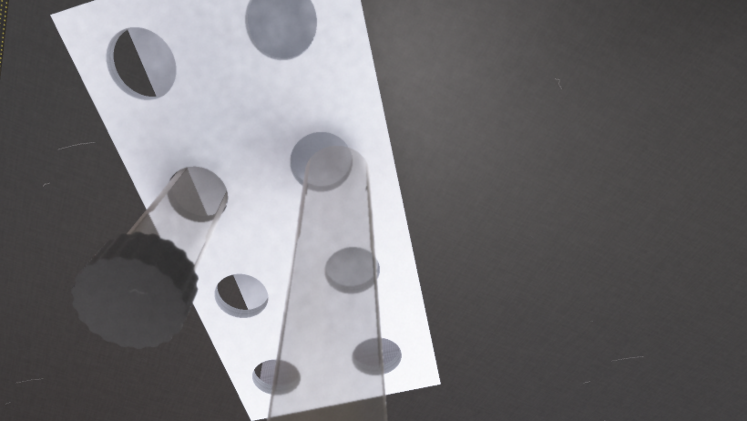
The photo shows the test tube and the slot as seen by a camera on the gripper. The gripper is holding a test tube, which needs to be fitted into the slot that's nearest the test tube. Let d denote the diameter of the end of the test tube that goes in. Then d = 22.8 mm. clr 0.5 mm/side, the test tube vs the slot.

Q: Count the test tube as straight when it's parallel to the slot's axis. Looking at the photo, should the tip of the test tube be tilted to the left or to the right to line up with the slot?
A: To the left.
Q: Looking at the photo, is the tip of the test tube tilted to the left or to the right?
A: To the right.
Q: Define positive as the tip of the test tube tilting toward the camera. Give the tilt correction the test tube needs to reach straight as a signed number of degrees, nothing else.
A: -10
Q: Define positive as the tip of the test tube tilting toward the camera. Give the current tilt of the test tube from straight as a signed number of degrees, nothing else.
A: 10
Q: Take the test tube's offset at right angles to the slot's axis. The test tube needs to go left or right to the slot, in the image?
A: Left
